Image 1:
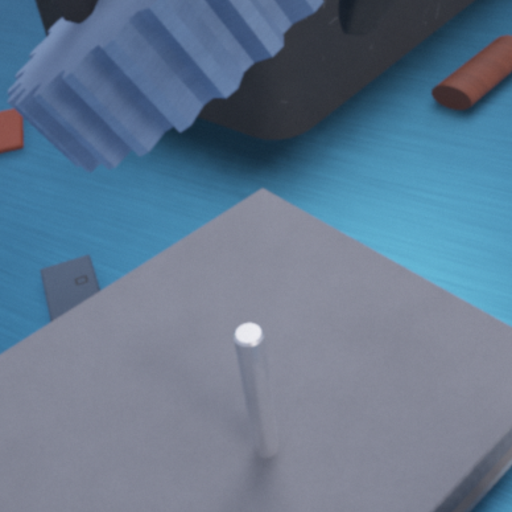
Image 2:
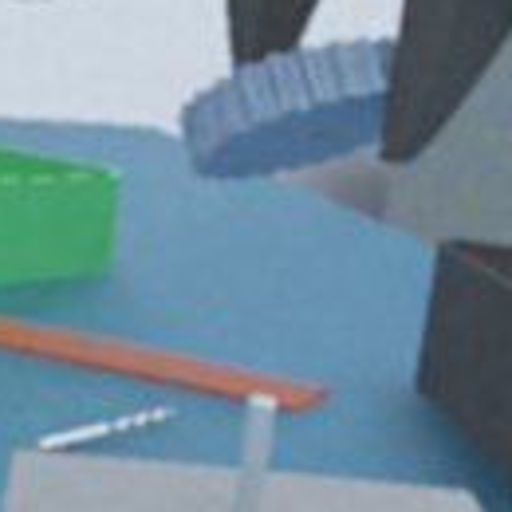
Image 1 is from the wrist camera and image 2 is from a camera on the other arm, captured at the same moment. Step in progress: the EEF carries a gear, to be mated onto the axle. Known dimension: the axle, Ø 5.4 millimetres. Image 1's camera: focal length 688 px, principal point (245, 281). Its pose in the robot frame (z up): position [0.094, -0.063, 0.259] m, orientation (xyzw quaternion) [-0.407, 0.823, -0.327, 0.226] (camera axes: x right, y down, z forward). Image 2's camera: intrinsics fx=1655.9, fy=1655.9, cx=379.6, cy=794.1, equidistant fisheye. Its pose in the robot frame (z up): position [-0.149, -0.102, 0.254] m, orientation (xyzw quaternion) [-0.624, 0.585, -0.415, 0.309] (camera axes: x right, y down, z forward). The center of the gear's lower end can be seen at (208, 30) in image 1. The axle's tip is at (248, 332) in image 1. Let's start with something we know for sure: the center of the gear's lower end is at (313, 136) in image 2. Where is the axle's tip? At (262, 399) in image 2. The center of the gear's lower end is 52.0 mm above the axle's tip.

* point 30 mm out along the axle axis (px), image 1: (226, 191)
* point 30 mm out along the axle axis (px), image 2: (284, 249)
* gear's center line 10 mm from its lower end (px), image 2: (298, 89)
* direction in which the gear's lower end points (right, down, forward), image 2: [0.28, 0.95, 0.14]
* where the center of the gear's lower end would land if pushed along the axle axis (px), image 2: (274, 397)
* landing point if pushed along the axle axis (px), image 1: (250, 318)

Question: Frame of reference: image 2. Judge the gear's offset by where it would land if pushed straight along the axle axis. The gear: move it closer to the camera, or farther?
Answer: Closer

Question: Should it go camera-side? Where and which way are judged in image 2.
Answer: Yes.

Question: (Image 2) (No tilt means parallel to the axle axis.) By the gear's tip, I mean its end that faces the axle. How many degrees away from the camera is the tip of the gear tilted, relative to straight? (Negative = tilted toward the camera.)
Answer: -21°

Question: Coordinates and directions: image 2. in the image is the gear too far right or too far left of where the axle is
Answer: too far right

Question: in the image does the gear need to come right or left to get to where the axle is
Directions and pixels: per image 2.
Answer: left

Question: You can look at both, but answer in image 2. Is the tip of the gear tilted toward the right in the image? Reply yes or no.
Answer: yes
